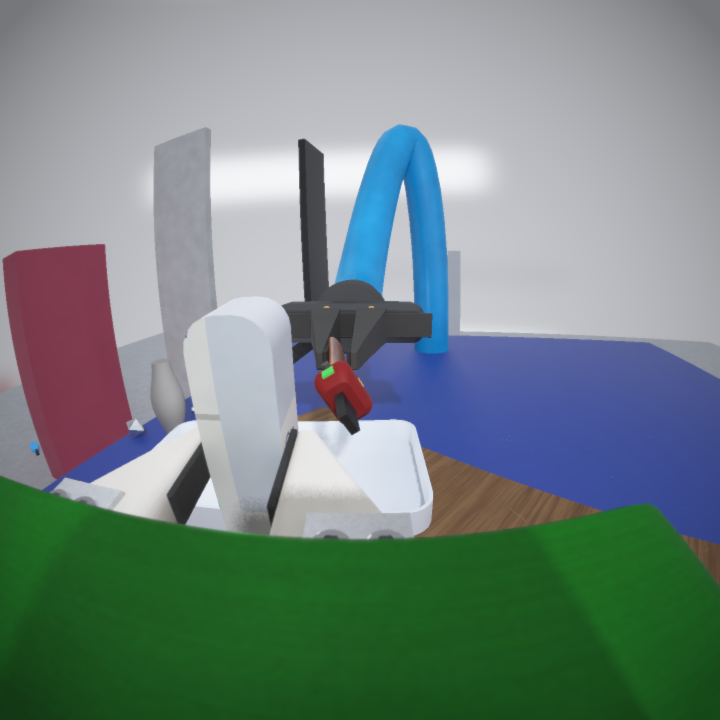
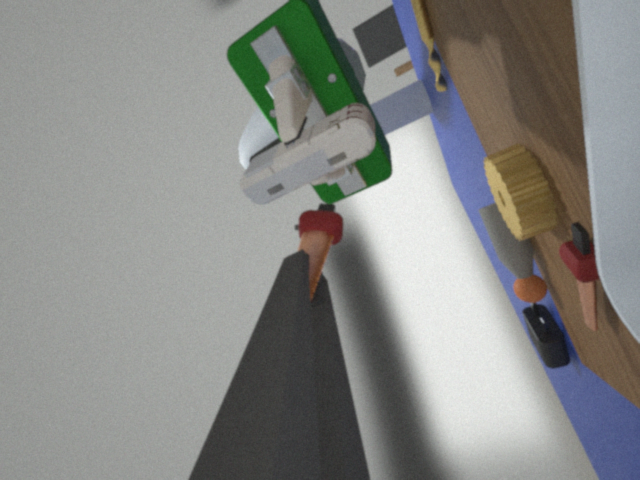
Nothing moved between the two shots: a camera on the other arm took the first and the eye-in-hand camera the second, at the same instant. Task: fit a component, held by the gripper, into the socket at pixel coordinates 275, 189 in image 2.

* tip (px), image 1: [349, 425]
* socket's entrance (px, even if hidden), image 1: [272, 362]
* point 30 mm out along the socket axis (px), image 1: [292, 331]
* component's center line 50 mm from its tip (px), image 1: [338, 363]
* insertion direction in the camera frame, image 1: [0.00, 0.35, -0.94]
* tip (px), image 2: [327, 205]
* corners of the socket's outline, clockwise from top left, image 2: [266, 190], [280, 182], [285, 188], [270, 195]
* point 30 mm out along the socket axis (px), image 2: [261, 223]
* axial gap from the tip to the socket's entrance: 2.6 mm
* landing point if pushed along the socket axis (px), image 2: [328, 203]
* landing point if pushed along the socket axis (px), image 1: [348, 429]
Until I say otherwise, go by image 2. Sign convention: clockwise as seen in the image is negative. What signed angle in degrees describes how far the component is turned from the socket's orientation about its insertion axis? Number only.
-31
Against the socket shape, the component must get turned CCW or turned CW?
CCW
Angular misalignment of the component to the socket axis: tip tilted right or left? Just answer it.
right
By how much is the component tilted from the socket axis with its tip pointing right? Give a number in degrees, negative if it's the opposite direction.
5
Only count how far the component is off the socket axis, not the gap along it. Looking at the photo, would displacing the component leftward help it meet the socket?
Yes
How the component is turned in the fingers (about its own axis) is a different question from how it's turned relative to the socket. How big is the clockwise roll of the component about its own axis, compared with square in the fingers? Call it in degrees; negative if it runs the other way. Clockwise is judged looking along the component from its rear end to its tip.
31
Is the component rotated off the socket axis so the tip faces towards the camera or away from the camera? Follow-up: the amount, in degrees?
away, 4 degrees
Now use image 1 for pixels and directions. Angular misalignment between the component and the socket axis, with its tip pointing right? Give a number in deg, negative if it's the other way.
6
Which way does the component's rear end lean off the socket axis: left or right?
left
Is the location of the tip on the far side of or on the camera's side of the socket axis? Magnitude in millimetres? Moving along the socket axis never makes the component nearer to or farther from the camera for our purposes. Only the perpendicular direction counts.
far side, 13.9 mm
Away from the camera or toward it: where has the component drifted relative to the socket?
Away from it
